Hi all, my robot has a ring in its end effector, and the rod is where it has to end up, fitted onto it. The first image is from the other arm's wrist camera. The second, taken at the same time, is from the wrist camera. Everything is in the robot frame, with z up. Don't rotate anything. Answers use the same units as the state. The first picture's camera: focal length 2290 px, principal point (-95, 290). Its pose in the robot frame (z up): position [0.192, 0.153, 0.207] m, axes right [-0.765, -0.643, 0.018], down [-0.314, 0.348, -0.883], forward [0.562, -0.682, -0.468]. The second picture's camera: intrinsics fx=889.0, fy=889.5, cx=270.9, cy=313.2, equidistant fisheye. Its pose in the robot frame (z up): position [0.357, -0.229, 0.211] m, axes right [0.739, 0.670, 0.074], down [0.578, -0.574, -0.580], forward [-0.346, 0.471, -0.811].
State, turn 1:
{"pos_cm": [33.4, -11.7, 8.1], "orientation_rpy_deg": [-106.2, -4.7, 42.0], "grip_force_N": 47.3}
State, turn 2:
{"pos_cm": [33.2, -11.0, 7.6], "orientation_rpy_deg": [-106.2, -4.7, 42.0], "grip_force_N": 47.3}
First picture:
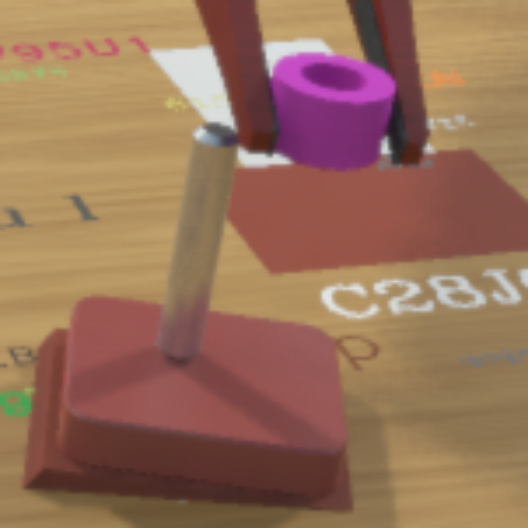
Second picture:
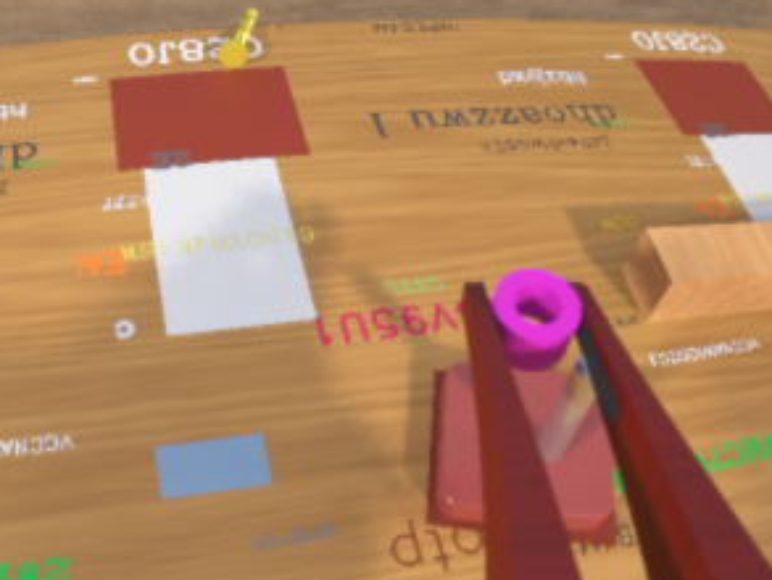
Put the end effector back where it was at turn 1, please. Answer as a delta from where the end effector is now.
[0.2, -0.7, 0.5]
